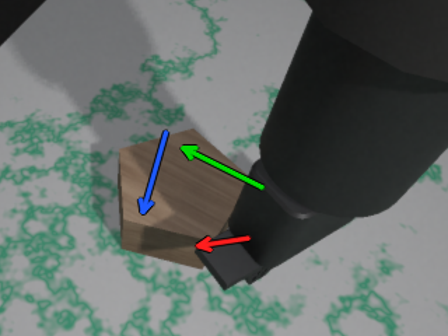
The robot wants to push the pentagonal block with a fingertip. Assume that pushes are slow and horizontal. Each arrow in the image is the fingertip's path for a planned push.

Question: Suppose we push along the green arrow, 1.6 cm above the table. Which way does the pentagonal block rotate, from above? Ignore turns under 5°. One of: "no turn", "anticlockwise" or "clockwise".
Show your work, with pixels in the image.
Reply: The push goes from (262, 187) to (183, 148).
In the image, it goes mostly left.
The center of mass is at (176, 197).
The push's line passes above the center of mass.
Pushing left, above the center of mass, turns it counterclockwise.
Answer: anticlockwise
